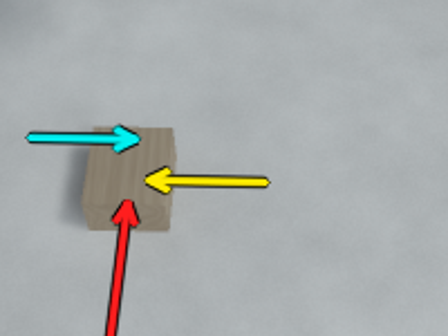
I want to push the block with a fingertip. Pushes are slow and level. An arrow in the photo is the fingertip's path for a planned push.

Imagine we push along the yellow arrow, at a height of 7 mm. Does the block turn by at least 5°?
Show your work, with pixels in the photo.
The push goes from (265, 182) to (149, 180).
In the photo, it goes mostly left.
The center of mass is at (131, 178).
The push's line passes through the center of mass.
Pushing left, through the center of mass, slides it with almost no turn.
Answer: No
